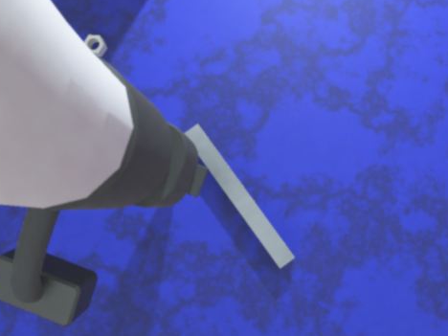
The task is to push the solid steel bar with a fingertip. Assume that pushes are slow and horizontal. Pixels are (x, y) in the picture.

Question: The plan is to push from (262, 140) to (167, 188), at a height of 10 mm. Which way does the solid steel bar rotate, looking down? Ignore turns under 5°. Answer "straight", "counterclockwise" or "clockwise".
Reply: counterclockwise
